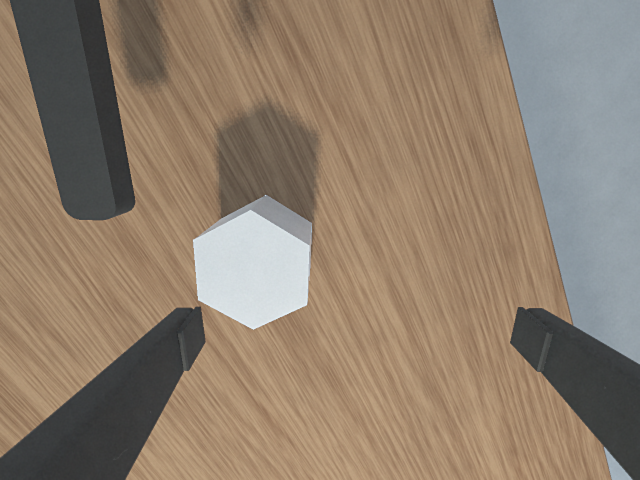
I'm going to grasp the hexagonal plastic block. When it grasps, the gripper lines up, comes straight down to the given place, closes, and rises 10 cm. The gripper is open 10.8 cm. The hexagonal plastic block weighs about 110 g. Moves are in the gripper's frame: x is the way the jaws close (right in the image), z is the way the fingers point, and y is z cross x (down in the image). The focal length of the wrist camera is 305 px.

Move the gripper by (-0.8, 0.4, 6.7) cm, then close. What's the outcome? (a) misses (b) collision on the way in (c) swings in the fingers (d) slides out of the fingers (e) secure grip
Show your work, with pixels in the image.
Open fingertips: (233, 261) and (425, 262)
Their height above the table: 2.5 cm
Way in: a finger hits the hexagonal plastic block at (219, 262).
Answer: b

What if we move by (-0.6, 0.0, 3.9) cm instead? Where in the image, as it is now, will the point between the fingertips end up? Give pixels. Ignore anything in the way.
(336, 276)

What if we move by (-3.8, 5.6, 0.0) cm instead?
(259, 443)
